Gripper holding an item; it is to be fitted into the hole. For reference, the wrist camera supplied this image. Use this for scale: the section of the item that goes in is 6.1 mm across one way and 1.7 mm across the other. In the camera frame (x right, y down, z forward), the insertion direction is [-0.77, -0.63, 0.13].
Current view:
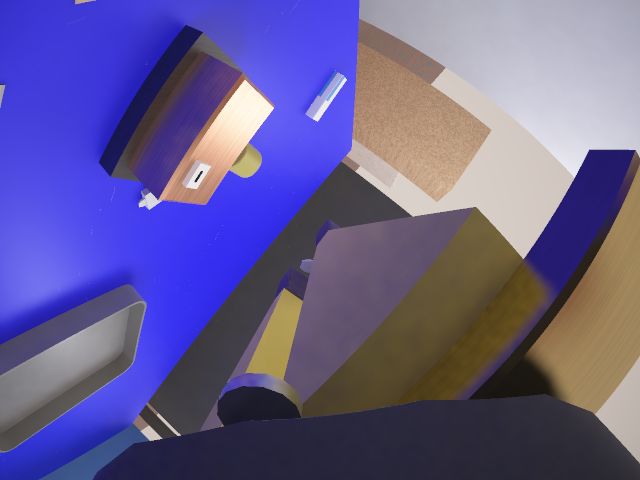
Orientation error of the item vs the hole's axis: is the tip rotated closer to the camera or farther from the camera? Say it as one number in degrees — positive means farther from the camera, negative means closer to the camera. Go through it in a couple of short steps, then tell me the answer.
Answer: If it were straight, the item would be seen about 82° from end-on
It's seen about 95° from end-on
Its rear end leans 95 - 82 = 13° farther from the camera, so its tip points closer to the camera
Final answer: -13
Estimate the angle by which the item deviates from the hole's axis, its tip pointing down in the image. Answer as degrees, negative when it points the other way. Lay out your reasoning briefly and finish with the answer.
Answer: Tip at (301, 264)
10 mm back along its center line: (323, 269)
If it were straight, that would be at (318, 279)
The difference has a component of 10.3 px up in the image
At about 2.33 px/mm, that's 10.3 / 2.33 = 4.4 mm
Its rear end leans asin(4.4 / 10) = 26° that way, so its tip points down in the image
Final answer: +26
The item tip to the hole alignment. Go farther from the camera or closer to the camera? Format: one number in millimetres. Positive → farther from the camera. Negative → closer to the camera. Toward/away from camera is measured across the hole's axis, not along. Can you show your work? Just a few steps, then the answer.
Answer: Tip at (301, 264), hole at (198, 176)
Gap along the axis ≈ 63.8 mm
Pushed straight in, it lands at (202, 179)
Its miss has a component of 4.9 px farther from the camera
Scale that way ≈ 1.09 px/mm
Offset = 4.9 / 1.09 = 4.5 mm
Final answer: -4.5
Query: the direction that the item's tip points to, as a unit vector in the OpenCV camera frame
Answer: [-0.96, -0.24, -0.12]
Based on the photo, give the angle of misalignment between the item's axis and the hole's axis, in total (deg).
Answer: 29°
